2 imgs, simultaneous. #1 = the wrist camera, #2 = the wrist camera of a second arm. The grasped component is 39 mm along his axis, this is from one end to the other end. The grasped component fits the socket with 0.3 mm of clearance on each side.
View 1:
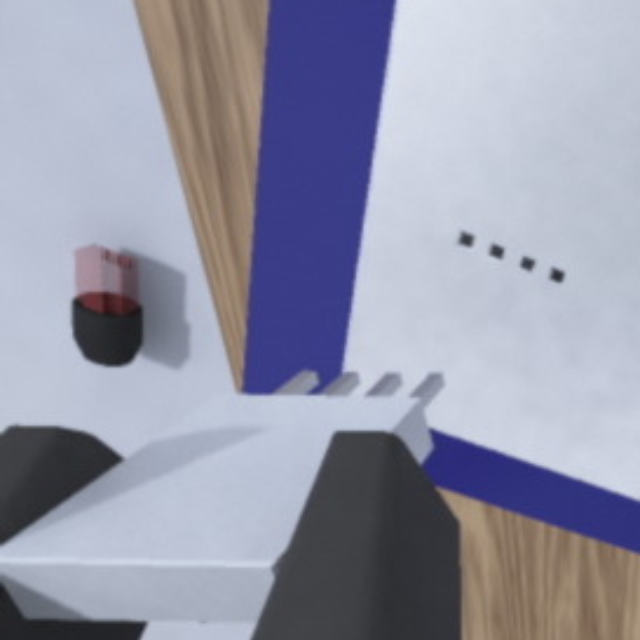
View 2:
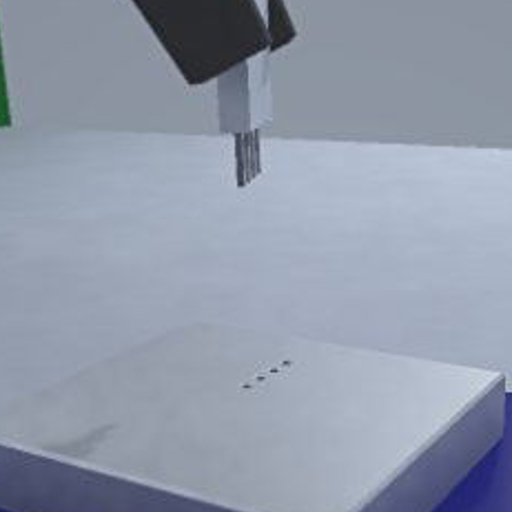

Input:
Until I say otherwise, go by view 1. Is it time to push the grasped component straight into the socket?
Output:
Not yet. Twist the grasped component 22° clockwise, as seen from its rear end. Shift the grasped component 5.3 mm right and 2.8 mm up in the image. Then push it straight in.
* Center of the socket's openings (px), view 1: (511, 258)
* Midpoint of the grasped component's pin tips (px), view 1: (374, 377)
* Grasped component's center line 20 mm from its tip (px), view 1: (281, 464)
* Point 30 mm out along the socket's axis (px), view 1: (445, 323)
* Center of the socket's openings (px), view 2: (267, 373)
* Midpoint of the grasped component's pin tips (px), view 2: (249, 179)
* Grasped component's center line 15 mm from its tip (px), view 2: (246, 104)
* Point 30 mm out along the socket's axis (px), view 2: (260, 236)
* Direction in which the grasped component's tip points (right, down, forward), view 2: [0.02, 0.94, 0.34]
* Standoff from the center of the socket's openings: 40.6 mm
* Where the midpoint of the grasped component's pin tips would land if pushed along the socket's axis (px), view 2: (258, 364)
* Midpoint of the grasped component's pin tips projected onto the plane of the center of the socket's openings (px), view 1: (482, 275)
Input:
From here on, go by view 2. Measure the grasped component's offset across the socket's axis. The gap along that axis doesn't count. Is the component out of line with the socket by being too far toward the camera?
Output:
No
